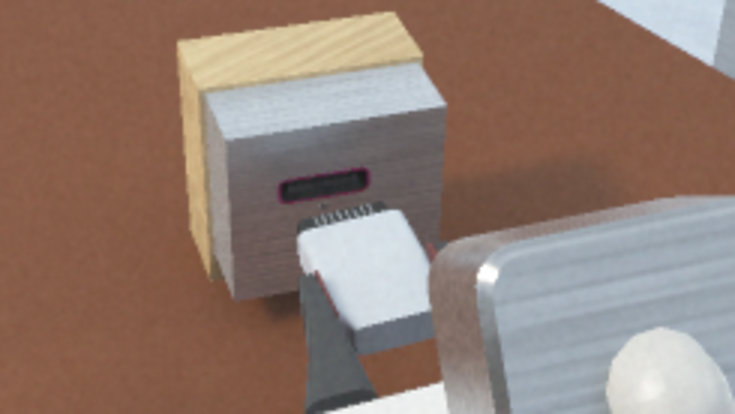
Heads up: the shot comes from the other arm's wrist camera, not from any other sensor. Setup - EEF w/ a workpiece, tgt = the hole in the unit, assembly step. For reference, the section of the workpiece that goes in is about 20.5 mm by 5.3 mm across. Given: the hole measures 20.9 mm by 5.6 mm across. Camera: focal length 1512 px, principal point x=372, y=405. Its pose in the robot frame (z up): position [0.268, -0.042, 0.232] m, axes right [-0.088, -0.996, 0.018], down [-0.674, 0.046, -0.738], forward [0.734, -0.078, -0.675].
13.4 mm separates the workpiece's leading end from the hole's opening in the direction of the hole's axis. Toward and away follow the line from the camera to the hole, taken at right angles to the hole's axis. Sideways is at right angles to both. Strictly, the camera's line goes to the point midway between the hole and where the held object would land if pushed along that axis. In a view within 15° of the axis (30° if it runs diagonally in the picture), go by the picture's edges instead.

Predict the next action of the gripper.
Turn the workpiece 4° clockwise, as seen from its tail end. Then guide it straight in.
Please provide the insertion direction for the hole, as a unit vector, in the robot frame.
[0.98, 0.22, 0.00]
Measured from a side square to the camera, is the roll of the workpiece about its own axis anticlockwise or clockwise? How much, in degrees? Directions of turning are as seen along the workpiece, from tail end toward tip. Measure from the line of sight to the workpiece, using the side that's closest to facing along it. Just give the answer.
18° clockwise
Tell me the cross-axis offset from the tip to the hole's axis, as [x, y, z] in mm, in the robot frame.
[0.0, 0.0, 0.1]
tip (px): x=341, y=219
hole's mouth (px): x=324, y=185
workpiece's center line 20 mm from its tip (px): x=368, y=272
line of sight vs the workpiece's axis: 39°
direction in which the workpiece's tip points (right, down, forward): [-0.31, -0.65, 0.70]
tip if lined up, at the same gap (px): x=341, y=218
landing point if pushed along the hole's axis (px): x=324, y=186
